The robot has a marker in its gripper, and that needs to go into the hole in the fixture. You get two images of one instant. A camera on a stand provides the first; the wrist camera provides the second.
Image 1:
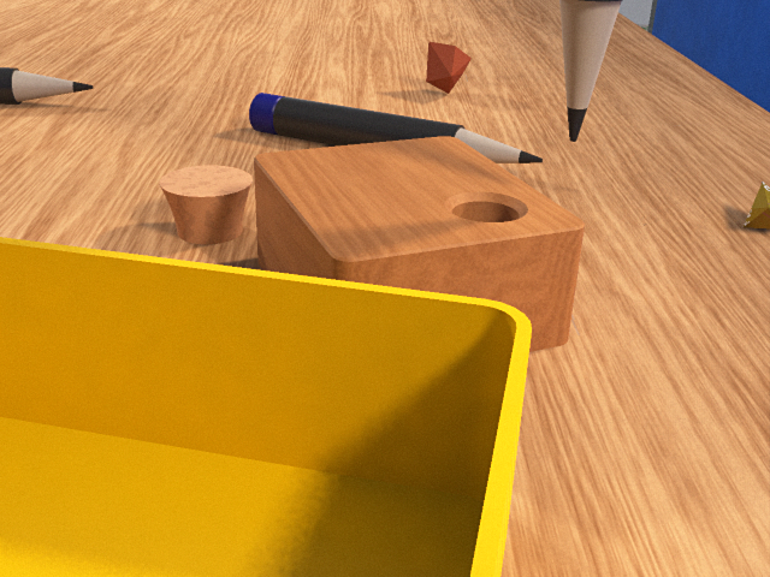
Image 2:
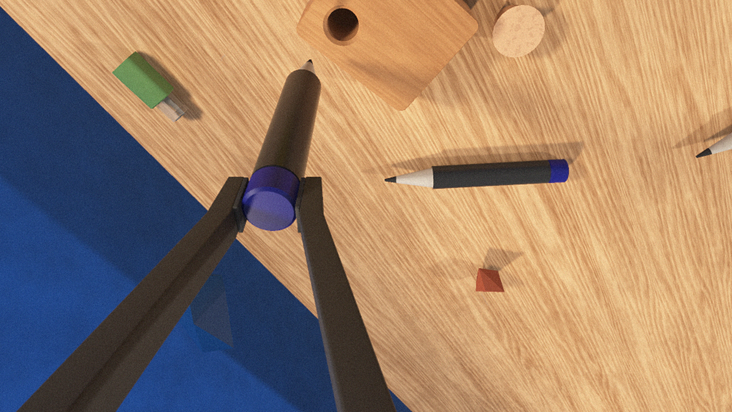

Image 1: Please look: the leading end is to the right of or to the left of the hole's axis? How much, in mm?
right, 19.8 mm
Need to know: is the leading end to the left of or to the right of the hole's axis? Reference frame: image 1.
right
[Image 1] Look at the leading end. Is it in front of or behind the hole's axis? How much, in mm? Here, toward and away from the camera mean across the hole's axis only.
behind, 6.6 mm
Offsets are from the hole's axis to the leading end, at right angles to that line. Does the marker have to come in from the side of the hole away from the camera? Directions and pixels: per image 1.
Yes
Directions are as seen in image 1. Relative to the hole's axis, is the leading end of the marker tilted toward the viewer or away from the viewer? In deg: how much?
0°
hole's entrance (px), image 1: (486, 206)
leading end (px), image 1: (573, 140)
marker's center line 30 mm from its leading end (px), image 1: (588, 16)
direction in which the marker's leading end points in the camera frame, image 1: [-0.02, 0.89, 0.46]
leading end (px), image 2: (310, 60)
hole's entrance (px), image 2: (342, 26)
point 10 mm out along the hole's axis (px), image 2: (341, 31)
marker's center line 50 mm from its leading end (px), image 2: (299, 100)
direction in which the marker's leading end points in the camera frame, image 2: [0.00, -0.60, 0.80]
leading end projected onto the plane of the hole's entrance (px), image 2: (313, 49)
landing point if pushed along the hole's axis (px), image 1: (564, 204)
